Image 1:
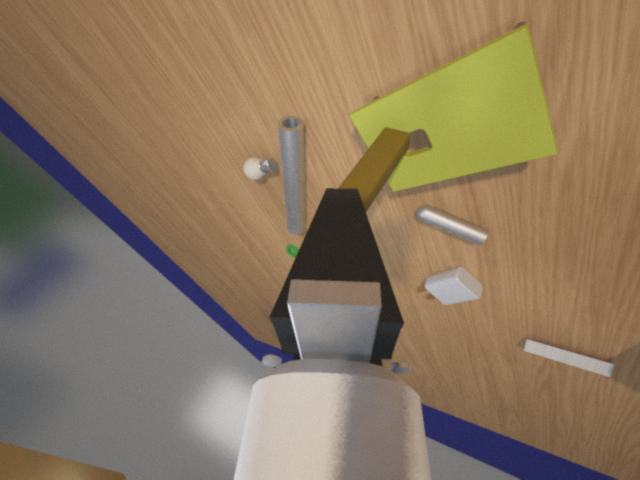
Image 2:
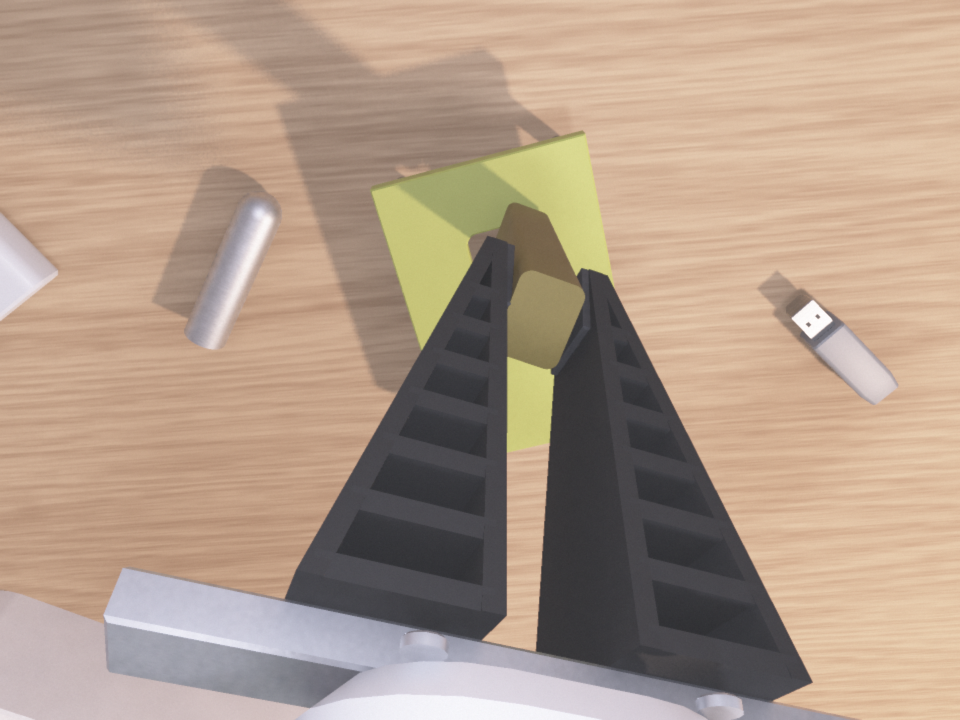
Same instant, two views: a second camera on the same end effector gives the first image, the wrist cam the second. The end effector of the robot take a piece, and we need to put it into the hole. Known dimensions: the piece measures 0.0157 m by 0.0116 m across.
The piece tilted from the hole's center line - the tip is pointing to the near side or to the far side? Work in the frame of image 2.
far side
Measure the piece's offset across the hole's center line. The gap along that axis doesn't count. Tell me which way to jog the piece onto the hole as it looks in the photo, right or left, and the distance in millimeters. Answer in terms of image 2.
Left, 7.1 millimeters
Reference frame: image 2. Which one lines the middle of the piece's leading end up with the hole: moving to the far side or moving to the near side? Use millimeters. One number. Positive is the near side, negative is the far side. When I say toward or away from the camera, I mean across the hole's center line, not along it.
-6.6
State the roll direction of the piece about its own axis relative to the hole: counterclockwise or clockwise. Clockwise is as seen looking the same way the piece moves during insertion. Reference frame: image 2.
clockwise
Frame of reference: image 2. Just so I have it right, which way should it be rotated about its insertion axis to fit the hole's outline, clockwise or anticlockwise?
Anticlockwise
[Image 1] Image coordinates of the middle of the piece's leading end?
(396, 138)
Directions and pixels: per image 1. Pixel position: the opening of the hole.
(413, 144)
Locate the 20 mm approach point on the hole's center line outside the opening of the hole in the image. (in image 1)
(401, 164)
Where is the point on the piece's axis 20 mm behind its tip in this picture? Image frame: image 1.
(380, 160)
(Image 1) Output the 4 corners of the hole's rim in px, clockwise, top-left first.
(393, 138), (423, 127), (433, 149), (404, 158)
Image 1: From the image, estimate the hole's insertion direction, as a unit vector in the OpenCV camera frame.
[0.47, -0.71, 0.53]
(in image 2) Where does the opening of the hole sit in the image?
(498, 262)
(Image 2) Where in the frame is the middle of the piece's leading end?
(520, 235)
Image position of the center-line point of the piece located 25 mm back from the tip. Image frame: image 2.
(524, 256)
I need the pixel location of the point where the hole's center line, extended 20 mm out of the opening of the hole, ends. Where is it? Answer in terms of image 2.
(501, 286)
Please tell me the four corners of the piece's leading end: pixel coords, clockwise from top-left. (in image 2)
(509, 200), (551, 215), (529, 270), (489, 256)
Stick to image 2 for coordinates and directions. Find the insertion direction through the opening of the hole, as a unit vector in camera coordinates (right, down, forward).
[-0.02, -0.42, 0.91]
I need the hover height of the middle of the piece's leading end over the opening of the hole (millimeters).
2.5
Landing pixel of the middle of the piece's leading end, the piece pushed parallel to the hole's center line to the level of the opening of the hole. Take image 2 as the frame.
(519, 233)
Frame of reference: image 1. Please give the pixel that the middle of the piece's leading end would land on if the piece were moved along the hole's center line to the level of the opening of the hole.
(397, 136)
